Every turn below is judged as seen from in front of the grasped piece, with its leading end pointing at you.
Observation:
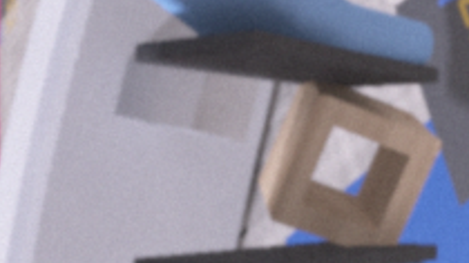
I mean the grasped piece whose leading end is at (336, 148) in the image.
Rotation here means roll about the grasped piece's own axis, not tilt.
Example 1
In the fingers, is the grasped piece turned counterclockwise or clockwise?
counterclockwise
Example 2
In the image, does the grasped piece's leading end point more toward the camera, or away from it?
away
